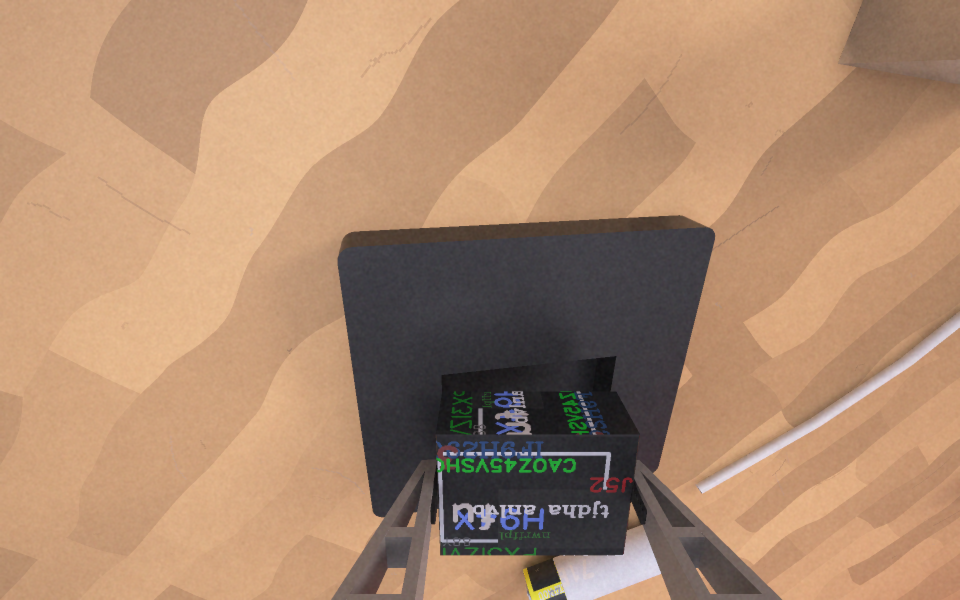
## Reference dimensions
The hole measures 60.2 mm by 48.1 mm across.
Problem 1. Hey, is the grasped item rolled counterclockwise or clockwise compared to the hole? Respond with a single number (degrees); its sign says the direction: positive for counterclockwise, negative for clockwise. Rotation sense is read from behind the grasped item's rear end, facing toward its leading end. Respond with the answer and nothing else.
0

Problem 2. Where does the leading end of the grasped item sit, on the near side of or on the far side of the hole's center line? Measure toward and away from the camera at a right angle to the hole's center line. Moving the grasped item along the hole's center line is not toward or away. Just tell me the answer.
Near side

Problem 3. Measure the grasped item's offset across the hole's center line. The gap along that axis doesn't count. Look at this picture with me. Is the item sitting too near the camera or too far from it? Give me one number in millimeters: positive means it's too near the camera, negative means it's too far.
+2.0 mm

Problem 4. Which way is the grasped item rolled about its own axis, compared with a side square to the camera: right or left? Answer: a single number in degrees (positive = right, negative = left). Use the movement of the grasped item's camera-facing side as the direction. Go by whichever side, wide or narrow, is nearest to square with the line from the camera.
+9

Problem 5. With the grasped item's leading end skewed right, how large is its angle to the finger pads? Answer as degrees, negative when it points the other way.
0

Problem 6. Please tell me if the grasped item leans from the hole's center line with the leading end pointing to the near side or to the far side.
Far side

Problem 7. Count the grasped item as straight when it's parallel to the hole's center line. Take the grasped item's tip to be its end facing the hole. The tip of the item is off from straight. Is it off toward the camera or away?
away

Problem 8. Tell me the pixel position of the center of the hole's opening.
(528, 421)

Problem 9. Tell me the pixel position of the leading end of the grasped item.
(526, 447)

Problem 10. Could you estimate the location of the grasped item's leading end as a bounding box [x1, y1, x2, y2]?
[442, 390, 615, 498]

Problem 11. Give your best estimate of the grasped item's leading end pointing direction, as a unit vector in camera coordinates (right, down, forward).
[0.00, -0.33, 0.95]

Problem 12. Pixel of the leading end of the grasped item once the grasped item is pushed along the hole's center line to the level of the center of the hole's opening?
(516, 421)

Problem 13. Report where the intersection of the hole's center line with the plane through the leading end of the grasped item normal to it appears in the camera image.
(538, 446)
